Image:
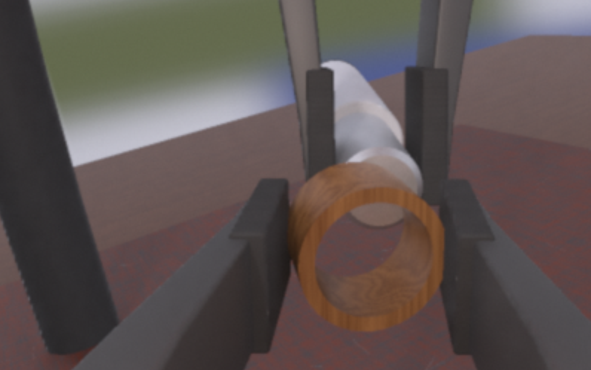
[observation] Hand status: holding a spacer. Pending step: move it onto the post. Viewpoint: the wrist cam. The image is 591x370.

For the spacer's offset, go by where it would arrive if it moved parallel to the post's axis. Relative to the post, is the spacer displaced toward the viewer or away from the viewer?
Away from the viewer
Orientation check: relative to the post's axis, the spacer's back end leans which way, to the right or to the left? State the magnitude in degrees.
7° right
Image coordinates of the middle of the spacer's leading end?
(352, 226)
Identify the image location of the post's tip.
(380, 190)
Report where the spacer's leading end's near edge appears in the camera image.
(330, 166)
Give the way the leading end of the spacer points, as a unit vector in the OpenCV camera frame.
[-0.26, -0.24, 0.93]
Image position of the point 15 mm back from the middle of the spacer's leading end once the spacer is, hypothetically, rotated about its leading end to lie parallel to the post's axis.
(359, 251)
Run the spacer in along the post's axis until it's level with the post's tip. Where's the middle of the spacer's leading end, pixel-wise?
(351, 223)
